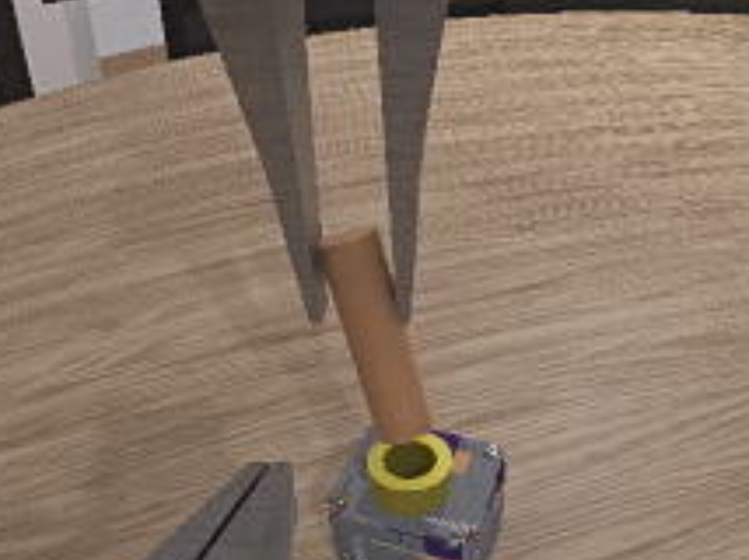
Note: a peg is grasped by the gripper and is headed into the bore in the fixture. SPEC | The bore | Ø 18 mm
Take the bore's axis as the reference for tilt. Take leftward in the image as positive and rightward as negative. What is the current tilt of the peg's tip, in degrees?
-12.2°
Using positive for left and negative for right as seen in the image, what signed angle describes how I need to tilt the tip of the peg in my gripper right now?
12.2°
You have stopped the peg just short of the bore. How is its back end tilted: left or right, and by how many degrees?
Left, 12.2°
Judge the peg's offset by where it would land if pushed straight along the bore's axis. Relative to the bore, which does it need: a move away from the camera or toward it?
away
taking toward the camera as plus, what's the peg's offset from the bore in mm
+5.4 mm
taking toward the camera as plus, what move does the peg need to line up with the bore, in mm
-5.4 mm
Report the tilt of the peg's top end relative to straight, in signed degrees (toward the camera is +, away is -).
-16.8°
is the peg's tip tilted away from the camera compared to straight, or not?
no
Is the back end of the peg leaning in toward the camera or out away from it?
away
